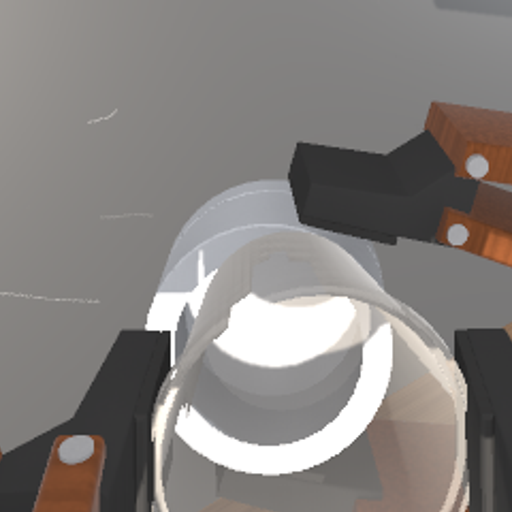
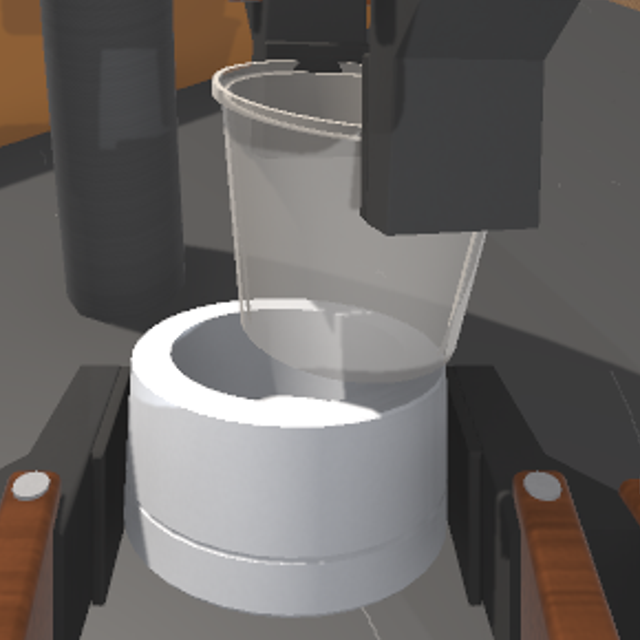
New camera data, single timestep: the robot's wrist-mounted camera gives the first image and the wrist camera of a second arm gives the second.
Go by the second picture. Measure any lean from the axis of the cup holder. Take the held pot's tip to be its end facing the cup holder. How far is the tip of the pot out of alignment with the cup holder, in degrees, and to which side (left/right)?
4 degrees, left
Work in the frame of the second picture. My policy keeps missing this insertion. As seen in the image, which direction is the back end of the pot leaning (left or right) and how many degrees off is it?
Right, 4 degrees
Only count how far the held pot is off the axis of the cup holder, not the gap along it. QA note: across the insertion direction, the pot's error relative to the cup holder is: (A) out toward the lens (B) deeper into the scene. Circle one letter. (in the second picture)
A
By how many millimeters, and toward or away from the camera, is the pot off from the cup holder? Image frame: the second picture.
1.0 mm toward the camera.
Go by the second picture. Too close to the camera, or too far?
Too close.
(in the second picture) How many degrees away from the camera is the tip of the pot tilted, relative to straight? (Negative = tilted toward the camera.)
7°
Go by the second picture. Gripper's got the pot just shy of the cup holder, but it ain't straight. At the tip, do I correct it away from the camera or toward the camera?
Toward
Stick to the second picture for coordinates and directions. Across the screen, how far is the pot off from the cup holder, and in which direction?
9.6 mm to the right
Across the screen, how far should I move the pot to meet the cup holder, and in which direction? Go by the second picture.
9.6 mm to the left
